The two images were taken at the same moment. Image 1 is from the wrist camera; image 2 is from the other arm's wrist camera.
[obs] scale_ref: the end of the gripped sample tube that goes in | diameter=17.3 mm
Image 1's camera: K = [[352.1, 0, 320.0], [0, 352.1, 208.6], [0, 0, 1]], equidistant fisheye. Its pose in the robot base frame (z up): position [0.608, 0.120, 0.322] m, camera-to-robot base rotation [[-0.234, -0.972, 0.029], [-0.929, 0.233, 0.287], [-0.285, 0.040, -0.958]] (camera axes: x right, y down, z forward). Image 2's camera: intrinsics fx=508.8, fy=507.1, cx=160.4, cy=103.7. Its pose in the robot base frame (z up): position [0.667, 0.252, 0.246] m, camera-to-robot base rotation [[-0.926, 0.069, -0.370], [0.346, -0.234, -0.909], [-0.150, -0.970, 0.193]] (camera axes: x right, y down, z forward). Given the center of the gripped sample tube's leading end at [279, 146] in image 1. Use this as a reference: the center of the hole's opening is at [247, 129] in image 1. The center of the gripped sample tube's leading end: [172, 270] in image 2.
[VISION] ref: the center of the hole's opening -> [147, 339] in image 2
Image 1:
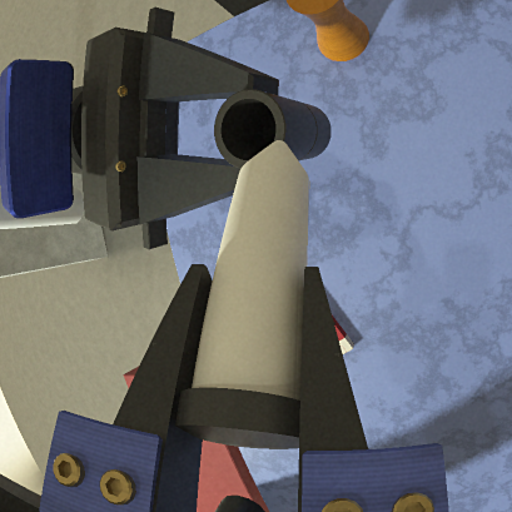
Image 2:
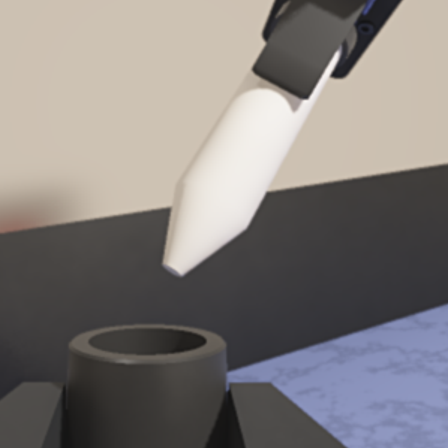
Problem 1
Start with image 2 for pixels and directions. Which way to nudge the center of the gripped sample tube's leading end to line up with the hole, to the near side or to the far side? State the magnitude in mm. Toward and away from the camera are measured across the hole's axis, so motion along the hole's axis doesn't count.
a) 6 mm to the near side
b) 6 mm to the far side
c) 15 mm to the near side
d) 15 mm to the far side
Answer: c
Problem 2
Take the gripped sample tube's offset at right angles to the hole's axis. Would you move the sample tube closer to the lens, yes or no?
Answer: Yes
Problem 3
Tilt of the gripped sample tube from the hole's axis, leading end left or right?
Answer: left
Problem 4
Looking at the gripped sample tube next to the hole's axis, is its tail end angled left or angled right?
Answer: right
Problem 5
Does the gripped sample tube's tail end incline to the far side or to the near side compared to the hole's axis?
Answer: far side
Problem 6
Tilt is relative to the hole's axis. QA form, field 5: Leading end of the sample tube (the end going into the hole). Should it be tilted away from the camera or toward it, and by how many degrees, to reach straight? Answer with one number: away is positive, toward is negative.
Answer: 18°
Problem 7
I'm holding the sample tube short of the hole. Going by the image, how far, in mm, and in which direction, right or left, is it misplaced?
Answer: 4 mm, right
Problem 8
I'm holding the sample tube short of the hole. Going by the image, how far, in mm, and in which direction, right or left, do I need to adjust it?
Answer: 4 mm, left
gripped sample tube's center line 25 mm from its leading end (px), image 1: [269, 211]
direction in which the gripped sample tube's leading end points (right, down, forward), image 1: [0.00, -0.70, 0.71]
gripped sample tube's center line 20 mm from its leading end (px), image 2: [220, 189]
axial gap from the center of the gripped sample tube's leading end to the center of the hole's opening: 10 mm
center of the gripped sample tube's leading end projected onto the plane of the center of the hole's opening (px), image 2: [172, 322]
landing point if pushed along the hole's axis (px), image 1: [291, 146]
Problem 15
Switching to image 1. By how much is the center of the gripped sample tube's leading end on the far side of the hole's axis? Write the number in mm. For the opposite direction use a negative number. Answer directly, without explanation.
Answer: -15
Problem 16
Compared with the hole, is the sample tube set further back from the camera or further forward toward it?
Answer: Further forward
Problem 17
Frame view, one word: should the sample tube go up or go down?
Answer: up
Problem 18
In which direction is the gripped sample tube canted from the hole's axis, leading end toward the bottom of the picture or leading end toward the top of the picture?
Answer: up
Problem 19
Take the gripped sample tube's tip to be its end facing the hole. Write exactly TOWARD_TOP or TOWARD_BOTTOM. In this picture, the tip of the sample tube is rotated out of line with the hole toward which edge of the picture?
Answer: TOWARD_TOP
